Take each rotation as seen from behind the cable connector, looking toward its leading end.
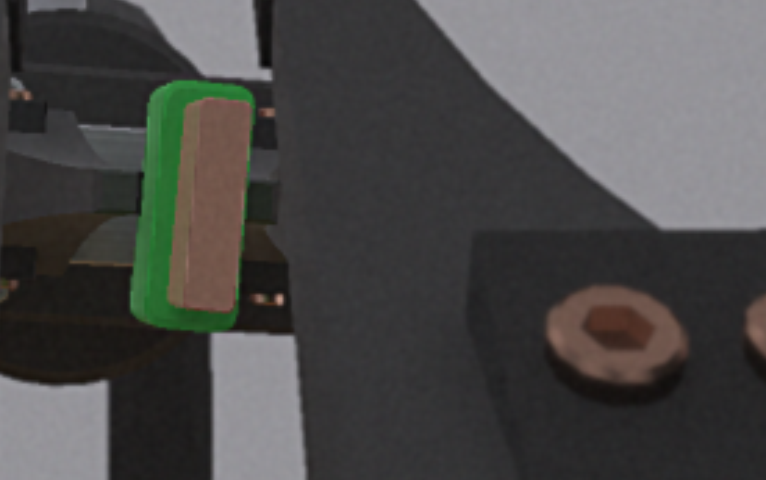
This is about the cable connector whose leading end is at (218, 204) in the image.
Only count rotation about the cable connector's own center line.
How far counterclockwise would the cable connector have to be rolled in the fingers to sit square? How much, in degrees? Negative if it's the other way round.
-2

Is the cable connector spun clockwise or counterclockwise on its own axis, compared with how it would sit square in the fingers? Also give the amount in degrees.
counterclockwise, 2°
